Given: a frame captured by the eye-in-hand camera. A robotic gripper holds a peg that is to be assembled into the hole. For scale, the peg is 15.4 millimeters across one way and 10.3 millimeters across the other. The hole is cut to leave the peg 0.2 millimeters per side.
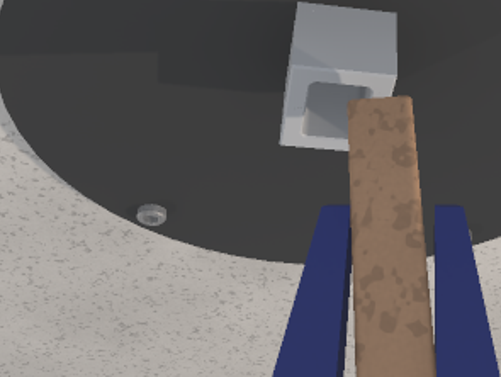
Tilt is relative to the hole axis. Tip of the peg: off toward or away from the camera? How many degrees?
Toward, 3°
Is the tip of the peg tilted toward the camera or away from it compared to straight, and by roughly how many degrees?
Toward the camera, 3°
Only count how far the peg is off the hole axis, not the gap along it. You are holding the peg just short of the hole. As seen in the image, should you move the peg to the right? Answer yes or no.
No
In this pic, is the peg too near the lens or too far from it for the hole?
Too near
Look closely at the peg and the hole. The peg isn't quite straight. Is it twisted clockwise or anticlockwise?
anticlockwise
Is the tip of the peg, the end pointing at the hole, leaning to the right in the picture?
No
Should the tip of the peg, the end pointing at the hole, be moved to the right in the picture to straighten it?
Yes
